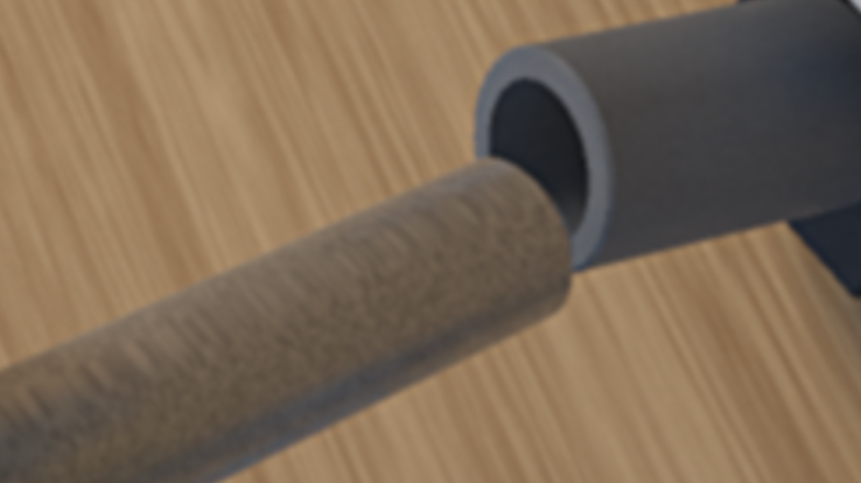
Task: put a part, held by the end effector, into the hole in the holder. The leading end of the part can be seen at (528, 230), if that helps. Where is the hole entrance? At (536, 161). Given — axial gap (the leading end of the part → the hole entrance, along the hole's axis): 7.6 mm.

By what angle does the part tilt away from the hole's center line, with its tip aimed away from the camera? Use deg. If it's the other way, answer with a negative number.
5
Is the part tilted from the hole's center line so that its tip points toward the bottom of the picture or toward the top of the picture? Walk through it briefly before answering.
Tip at (528, 230)
30 mm back along its center line: (214, 378)
If it were straight, that would be at (177, 313)
The difference has a component of 69.7 px toward the bottom of the picture
At about 14.1 px/mm, that's 69.7 / 14.1 = 4.9 mm
Its tail end leans asin(4.9 / 30) = 9° that way, so its tip points toward the top of the picture
=> Up
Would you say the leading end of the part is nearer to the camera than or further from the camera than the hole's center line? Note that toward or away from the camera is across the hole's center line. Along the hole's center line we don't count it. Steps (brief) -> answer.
Tip at (528, 230), hole at (536, 161)
Gap along the axis ≈ 7.6 mm
Pushed straight in, it lands at (609, 211)
Its miss has a component of 58.7 px nearer to the camera
Scale that way ≈ 7.14 px/mm
Offset = 58.7 / 7.14 = 8.2 mm
=> Nearer
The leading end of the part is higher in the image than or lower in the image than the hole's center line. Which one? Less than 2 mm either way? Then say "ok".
Lower
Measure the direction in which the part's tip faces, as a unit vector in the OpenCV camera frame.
[0.84, -0.33, 0.43]
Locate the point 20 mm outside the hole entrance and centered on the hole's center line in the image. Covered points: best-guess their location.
(325, 208)
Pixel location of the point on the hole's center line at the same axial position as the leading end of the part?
(458, 179)
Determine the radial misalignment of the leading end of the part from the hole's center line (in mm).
9.7 mm
